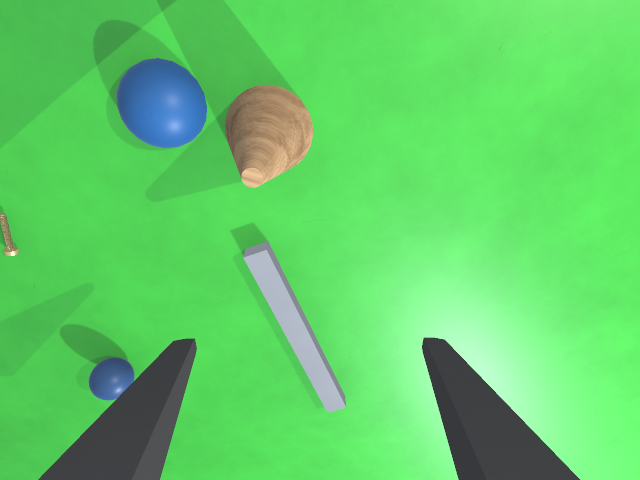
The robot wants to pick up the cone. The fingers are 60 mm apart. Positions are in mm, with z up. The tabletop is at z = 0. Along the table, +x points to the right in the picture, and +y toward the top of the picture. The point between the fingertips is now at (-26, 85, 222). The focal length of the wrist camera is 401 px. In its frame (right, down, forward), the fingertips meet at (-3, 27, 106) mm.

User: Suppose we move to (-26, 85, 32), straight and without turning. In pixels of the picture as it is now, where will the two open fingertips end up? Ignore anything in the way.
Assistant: (266, 145) and (354, 145)

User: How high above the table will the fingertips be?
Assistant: 32 mm

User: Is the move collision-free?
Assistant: No.
